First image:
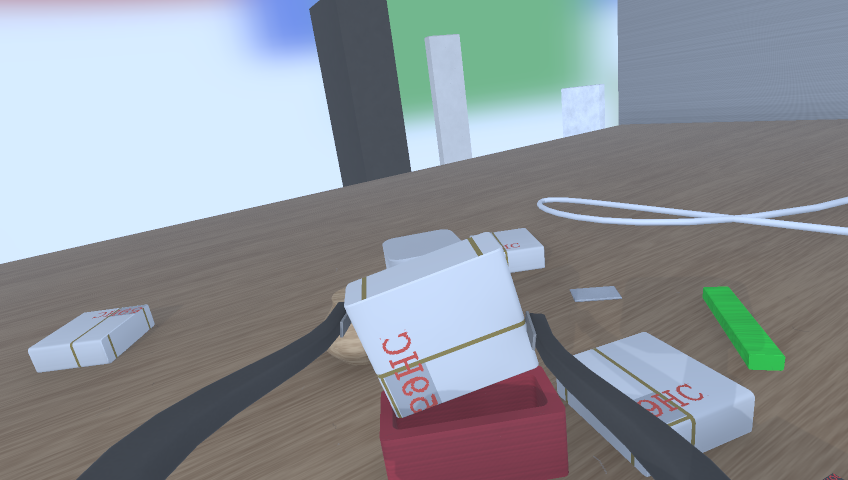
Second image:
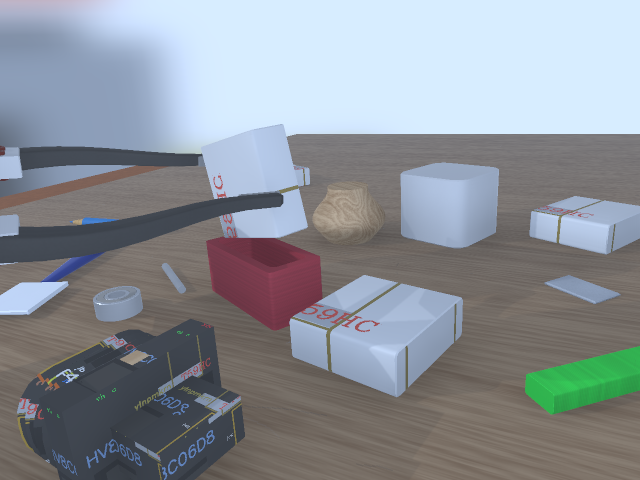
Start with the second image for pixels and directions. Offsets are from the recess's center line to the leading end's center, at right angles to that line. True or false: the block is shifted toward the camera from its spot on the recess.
False
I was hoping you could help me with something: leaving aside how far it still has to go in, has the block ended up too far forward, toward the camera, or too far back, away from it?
back
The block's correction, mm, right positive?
-3 mm
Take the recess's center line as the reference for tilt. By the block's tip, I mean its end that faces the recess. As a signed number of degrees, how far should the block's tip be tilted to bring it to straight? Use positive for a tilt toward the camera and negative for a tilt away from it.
-9°
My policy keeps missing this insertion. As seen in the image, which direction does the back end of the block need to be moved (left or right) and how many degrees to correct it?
Right, 9 degrees
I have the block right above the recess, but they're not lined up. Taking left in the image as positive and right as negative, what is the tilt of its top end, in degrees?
9°
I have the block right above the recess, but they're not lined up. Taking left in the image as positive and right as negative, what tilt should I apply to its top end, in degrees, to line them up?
-9°
